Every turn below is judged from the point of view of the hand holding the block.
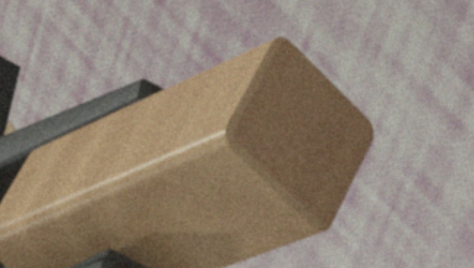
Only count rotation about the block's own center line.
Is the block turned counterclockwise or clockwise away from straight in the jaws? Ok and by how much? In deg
Counterclockwise, 16°

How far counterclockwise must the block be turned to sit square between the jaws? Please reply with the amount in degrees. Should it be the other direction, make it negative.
-16
